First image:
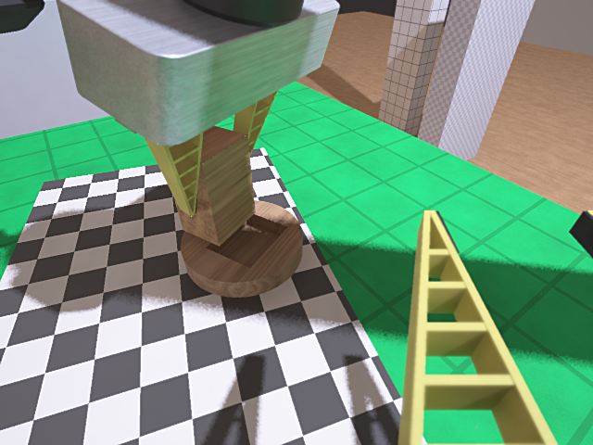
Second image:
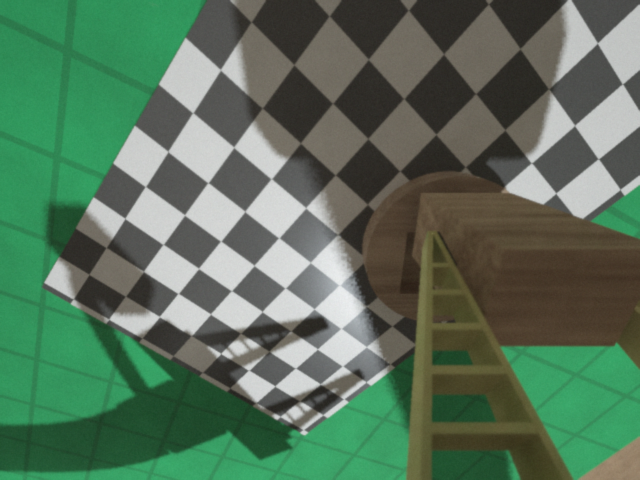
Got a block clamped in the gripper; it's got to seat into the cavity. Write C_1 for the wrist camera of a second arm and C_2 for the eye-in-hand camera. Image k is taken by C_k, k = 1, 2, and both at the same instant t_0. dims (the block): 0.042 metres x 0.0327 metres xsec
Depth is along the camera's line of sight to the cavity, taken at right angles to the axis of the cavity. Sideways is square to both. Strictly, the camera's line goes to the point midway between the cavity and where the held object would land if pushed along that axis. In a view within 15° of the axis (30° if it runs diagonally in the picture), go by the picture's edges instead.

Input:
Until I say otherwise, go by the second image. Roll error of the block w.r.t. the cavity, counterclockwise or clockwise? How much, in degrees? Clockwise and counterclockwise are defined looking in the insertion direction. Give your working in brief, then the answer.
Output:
Across its tip, its midline runs from [452, 255] to [465, 192]
Matched to the cavity, that would run from [452, 255] to [465, 192]
So it's rolled about 0°
So: 0°

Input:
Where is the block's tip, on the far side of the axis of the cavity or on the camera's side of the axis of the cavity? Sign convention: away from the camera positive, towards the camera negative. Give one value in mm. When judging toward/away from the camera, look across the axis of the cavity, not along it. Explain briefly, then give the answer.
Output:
The second image: tip at [458, 225], cavity at [446, 264]
The first image: tip at [220, 221], cavity at [248, 237]
Let g be the gap along the axis, d the offset away from the second image's camera, and s the offset downward in the second image
s ≈ -18.3 mm
In the second image it looks -11.1 mm out along the axis: 0.6 g + 0.8 d + 0.07 s = -11.1
In the first image it looks -18.3 mm across the axis (right is positive): 0.99 d + 0.15 s = -18.3
Solving: g = 4.6 mm, d = -15.7 mm
So: -15.7

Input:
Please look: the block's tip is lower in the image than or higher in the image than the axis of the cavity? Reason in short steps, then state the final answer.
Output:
Tip at [458, 225], cavity at [446, 264]
Gap along the axis ≈ 4.8 mm
Pushed straight in, it lands at [454, 222]
Its miss has a component of 36.6 px up in the image
Scale that way ≈ 2.0 px/mm
Offset = 36.6 / 2.0 = 18.3 mm
So: higher

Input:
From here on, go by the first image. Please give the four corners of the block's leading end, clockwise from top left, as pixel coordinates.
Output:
[183, 230], [221, 199], [255, 212], [219, 246]

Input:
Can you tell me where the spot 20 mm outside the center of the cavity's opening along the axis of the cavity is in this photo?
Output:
[245, 215]

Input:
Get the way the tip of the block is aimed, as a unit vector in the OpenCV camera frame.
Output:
[0.00, 0.77, 0.64]

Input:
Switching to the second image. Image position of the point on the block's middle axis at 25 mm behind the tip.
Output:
[487, 246]

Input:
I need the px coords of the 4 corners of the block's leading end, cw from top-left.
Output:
[421, 192], [510, 192], [493, 255], [412, 255]

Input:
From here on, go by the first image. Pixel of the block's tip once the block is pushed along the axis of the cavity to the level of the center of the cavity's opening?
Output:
[221, 226]
